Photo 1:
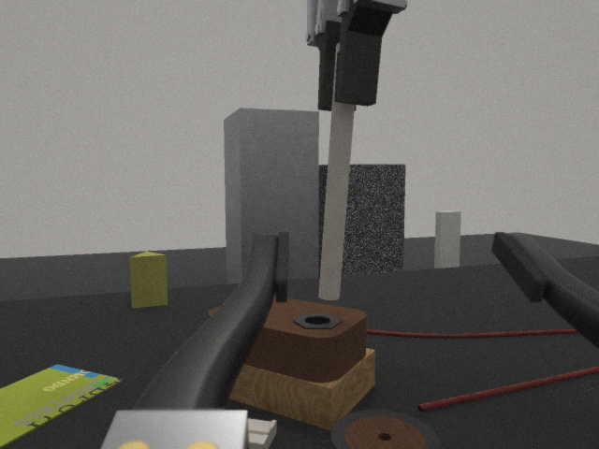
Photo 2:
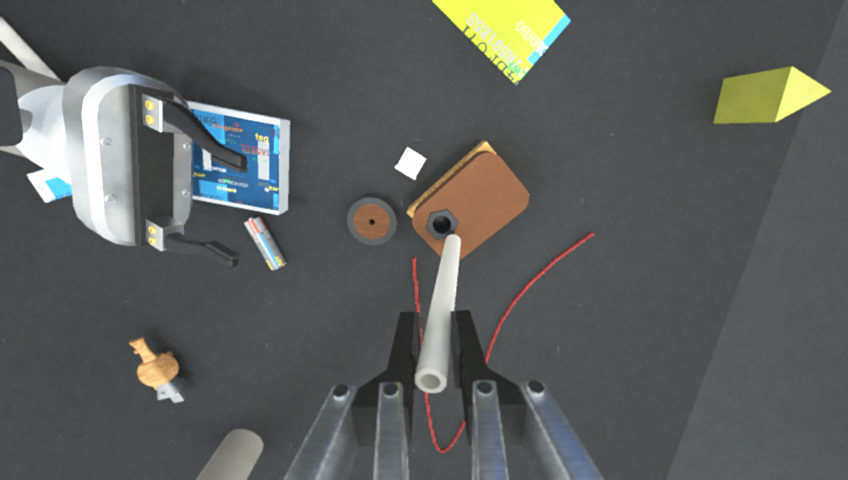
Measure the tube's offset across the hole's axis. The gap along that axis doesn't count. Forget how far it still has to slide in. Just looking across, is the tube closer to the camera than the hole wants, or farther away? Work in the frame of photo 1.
farther away

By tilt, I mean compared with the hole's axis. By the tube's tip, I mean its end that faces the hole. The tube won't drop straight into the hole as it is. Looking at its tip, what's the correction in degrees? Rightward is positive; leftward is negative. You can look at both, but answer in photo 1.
+4°

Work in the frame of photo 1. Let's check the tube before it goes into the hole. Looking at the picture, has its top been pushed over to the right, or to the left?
Right

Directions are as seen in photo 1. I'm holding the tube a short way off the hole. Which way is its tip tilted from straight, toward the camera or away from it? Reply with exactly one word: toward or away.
away

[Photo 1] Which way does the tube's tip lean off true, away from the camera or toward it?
Away

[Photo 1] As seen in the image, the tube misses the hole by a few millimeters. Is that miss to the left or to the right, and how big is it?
To the right, 6 mm

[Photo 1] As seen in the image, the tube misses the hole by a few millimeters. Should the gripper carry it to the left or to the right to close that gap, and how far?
To the left, 6 mm
